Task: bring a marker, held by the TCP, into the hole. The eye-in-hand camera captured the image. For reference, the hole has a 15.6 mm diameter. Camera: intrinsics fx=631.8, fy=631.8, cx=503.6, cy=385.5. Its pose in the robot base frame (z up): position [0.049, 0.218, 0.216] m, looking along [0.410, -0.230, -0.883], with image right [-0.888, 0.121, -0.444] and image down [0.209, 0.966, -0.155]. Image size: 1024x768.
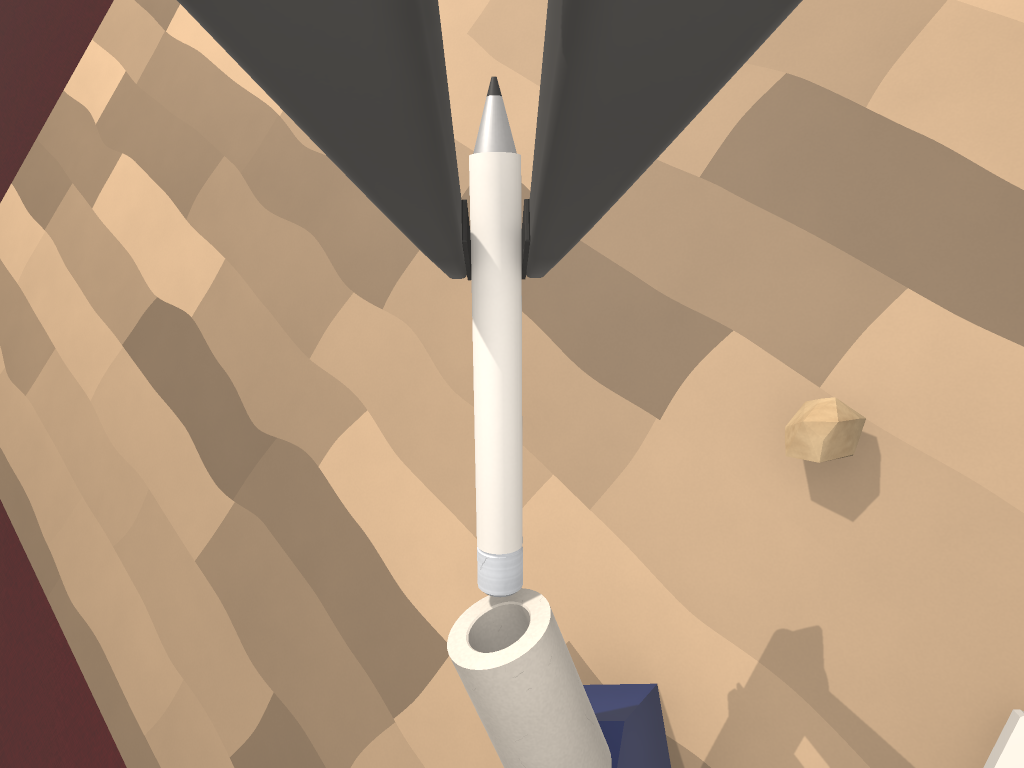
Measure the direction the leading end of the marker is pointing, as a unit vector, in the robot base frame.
[0.28, 0.90, -0.34]

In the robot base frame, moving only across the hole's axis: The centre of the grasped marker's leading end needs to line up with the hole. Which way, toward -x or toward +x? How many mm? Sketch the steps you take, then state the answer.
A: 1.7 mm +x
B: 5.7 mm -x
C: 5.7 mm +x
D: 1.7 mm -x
Move to the right ≈ -4.2 mm, along [-0.83, -0.31, -0.47]
Move away from the viewer ≈ -9.2 mm, along [0.56, -0.46, -0.69]
x: -4.2 × -0.83 + -9.2 × 0.56 = -1.7 mm
So: D

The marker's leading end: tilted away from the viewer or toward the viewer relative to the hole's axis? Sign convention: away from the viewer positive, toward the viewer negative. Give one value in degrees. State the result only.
-1

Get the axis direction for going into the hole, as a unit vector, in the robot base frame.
[0.00, 0.83, -0.56]

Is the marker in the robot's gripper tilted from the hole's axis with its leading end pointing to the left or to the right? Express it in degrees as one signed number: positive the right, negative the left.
-21

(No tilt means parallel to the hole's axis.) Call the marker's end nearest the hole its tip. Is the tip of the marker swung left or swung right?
It's swung left.

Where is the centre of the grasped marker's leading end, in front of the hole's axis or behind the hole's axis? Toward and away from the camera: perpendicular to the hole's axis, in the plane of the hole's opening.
Behind

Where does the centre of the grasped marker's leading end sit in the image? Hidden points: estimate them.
(500, 587)

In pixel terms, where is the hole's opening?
(498, 626)

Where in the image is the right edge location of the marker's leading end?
(518, 584)

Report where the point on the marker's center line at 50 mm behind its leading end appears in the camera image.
(497, 391)

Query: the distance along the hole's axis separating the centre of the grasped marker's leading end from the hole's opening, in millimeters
3.1 mm

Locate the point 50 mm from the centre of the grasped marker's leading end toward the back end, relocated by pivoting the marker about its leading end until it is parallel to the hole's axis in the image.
(422, 411)

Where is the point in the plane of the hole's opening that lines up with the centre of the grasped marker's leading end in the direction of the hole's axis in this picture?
(504, 597)
